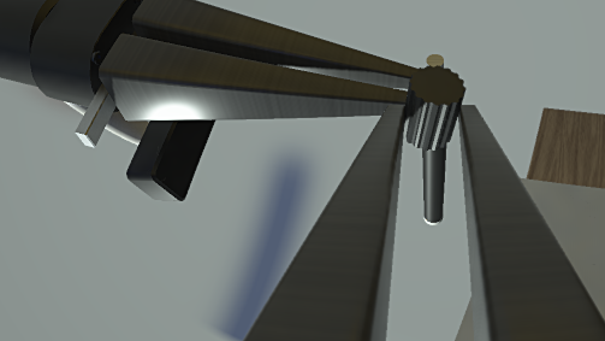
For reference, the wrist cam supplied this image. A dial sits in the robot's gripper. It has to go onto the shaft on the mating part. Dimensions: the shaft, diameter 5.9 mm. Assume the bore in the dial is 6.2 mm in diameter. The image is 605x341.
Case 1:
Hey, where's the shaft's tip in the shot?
[435, 60]
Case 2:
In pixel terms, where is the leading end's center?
[426, 130]
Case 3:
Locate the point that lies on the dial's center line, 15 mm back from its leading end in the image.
[435, 94]
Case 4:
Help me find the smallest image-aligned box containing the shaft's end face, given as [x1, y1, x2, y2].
[426, 54, 443, 67]
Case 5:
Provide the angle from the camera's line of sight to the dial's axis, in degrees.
40 deg
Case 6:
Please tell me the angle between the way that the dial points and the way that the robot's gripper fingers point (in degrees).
70 deg
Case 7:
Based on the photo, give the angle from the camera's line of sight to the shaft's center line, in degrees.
43 deg
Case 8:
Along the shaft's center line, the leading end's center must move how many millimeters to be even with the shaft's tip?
3 mm
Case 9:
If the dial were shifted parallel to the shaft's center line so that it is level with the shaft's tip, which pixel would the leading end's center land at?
[426, 135]
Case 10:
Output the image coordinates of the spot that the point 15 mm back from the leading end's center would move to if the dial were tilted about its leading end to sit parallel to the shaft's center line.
[426, 98]
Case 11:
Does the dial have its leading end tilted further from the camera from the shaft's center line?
No
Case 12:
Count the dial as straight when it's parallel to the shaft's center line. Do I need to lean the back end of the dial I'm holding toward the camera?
Yes.
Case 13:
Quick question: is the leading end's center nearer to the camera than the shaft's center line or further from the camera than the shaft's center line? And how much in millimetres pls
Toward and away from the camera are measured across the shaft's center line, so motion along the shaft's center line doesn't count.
Nearer, 29 mm
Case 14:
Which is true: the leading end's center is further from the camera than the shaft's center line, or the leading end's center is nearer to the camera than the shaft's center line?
Nearer
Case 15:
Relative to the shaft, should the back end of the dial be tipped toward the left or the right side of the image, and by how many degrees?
Toward the left side, 9 degrees
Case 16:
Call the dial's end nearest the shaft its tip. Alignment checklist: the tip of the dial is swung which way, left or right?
left
